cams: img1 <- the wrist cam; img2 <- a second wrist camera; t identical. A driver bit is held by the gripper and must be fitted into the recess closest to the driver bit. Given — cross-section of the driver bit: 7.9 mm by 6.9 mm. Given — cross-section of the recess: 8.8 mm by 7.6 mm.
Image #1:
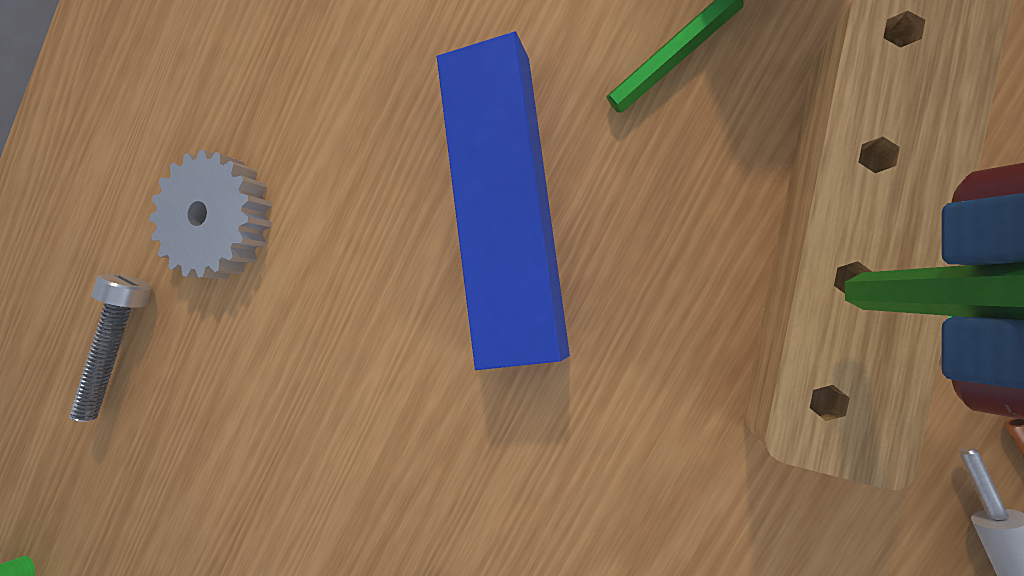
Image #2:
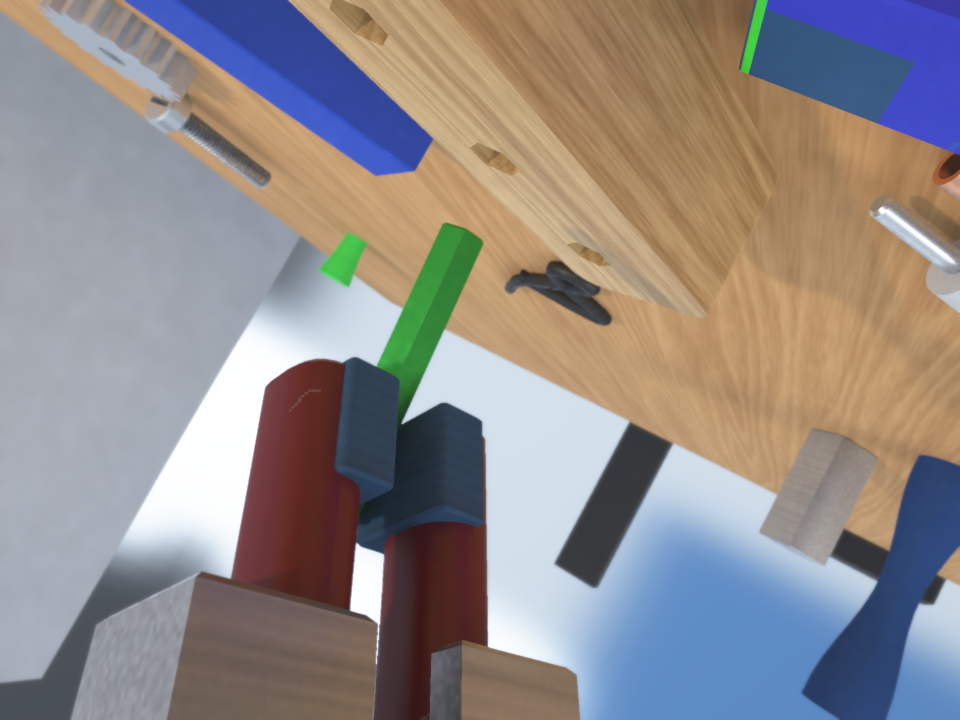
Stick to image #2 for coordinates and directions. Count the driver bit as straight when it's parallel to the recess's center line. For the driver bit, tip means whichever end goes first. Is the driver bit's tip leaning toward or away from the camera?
It's leaning away from the camera.
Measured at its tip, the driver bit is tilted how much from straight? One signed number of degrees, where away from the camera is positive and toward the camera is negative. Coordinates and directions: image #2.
+4°
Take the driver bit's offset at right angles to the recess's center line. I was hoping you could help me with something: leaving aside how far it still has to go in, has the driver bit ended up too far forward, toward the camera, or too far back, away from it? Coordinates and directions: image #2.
back
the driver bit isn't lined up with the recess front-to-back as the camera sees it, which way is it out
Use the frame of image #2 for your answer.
back, away from the camera
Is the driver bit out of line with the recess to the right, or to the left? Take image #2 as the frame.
right
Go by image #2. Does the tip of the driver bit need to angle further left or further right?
Further right
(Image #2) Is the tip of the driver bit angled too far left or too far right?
Too far left
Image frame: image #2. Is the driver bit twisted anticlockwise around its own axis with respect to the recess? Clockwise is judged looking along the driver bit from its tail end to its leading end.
Yes
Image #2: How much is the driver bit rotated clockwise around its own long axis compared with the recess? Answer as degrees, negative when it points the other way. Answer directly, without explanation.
-11
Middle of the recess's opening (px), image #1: (854, 279)
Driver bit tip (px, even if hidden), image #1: (861, 291)
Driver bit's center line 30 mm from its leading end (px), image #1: (970, 291)
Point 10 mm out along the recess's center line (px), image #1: (873, 276)
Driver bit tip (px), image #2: (462, 233)
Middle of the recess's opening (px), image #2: (494, 159)
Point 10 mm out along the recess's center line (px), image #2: (462, 216)
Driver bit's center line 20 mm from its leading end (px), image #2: (408, 350)
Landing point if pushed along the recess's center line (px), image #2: (498, 170)
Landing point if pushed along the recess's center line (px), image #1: (840, 292)
